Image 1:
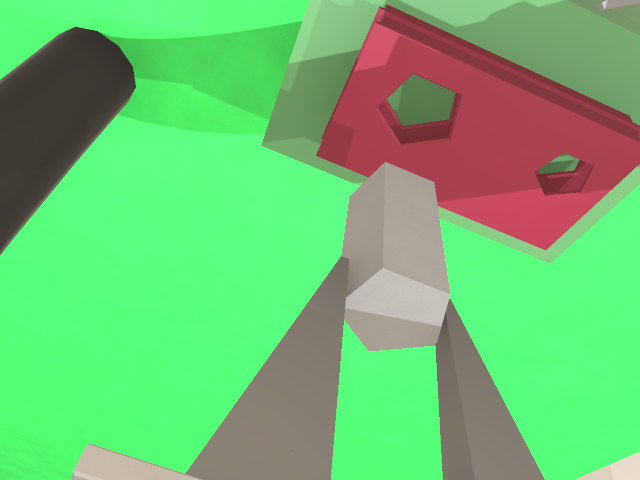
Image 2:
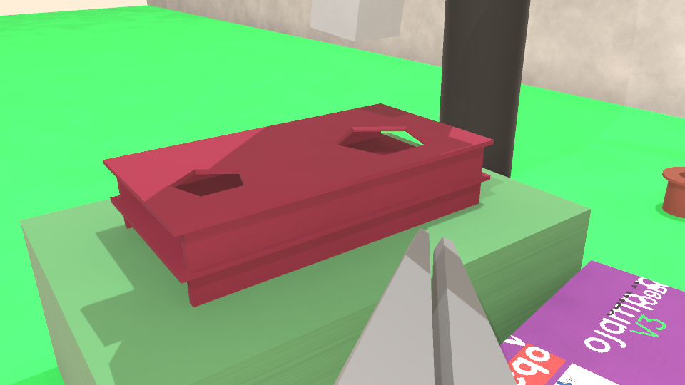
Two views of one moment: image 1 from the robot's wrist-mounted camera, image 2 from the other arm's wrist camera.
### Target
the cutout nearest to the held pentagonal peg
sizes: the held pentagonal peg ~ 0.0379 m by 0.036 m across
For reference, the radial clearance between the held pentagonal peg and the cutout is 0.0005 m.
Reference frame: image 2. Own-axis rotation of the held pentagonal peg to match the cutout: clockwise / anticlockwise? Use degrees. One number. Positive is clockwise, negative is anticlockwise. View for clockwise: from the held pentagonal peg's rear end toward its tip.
0
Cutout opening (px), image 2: [381, 138]
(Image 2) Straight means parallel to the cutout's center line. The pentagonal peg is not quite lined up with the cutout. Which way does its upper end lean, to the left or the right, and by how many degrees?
To the right, 6°
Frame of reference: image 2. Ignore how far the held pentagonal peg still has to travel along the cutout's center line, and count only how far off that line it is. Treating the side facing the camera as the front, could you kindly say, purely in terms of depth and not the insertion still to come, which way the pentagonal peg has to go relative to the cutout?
Toward the front
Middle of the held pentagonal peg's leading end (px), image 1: [393, 201]
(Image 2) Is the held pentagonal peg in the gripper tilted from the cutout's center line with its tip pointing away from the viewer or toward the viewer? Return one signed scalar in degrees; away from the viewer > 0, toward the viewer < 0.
8
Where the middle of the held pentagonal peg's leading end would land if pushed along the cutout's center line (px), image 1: [400, 144]
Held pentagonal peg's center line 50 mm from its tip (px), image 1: [393, 270]
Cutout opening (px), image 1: [419, 113]
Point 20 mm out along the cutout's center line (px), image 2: [381, 93]
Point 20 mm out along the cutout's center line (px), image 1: [417, 136]
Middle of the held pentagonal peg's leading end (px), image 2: [354, 27]
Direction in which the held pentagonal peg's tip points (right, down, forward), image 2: [-0.10, 0.84, 0.53]
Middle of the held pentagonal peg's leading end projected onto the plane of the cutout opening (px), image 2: [355, 127]
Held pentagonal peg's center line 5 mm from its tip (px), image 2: [356, 15]
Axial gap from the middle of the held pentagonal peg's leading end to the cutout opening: 45 mm
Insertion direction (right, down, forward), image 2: [0.01, 0.92, 0.40]
